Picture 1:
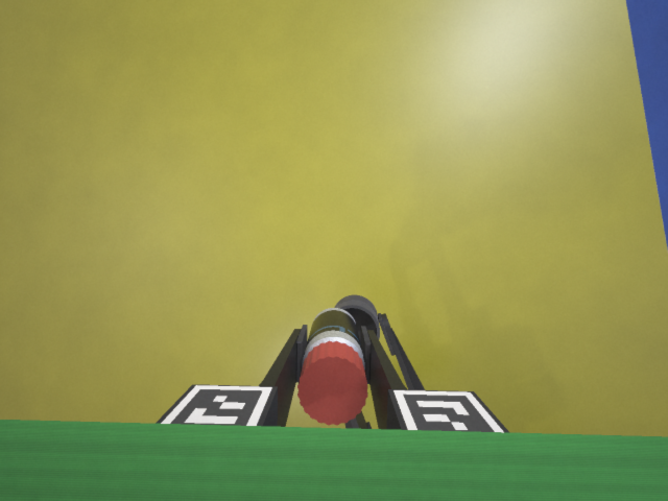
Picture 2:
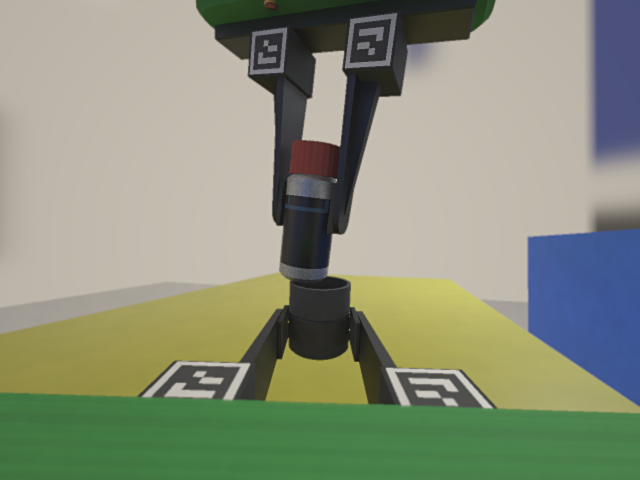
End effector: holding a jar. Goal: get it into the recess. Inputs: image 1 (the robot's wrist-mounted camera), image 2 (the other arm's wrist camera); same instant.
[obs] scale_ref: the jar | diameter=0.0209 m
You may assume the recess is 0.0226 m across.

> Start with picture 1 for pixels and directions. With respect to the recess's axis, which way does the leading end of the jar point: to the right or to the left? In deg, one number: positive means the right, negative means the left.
-6
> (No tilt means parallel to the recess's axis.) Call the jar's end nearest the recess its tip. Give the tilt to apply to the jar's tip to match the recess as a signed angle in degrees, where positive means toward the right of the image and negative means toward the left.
+6°
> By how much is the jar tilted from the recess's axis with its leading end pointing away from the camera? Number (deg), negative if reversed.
0
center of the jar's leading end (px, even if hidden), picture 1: (334, 328)
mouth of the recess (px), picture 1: (352, 332)
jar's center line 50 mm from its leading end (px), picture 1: (332, 383)
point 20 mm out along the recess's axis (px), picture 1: (350, 347)
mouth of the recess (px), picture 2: (320, 282)
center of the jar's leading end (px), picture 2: (302, 276)
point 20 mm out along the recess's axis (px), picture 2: (321, 233)
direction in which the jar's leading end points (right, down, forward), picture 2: [-0.11, 0.98, 0.15]
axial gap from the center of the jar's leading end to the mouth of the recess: 0.10 cm
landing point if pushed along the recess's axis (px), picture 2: (302, 279)
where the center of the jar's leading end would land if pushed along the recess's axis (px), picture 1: (334, 328)
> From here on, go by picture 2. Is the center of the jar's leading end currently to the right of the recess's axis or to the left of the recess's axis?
left
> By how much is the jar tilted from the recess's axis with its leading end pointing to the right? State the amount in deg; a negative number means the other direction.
-5
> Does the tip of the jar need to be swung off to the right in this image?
Yes.
